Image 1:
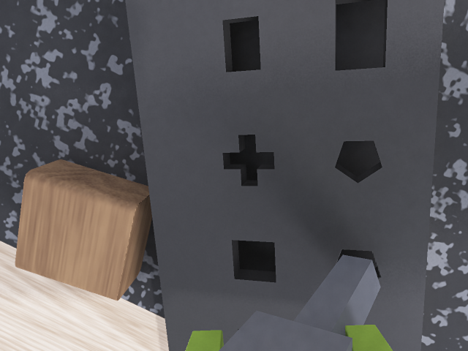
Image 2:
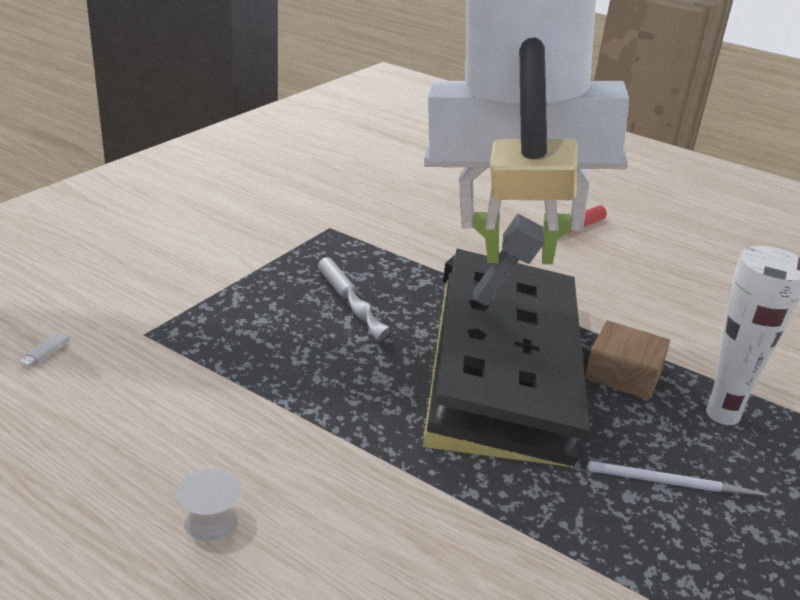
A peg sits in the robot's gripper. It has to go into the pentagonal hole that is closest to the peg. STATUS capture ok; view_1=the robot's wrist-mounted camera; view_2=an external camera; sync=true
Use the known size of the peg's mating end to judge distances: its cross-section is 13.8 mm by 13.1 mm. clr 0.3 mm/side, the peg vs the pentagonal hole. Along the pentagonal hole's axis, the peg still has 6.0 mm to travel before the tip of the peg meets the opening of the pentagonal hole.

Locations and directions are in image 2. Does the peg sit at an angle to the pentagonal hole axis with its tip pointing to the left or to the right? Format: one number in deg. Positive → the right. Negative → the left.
-16
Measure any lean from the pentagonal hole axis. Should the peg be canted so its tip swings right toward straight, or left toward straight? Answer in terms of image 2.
Right
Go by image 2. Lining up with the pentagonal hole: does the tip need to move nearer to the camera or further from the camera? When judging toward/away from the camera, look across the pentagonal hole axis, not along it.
further
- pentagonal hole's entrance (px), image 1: [356, 268]
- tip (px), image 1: [357, 274]
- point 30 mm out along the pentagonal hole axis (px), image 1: [359, 326]
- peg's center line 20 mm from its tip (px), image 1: [337, 307]
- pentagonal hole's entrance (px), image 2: [478, 305]
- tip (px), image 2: [481, 298]
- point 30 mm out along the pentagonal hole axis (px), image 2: [490, 267]
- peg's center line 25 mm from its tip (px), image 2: [500, 271]
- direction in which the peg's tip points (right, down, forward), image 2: [-0.45, 0.71, 0.53]
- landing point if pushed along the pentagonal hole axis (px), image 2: [478, 305]
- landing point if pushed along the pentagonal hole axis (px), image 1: [356, 265]
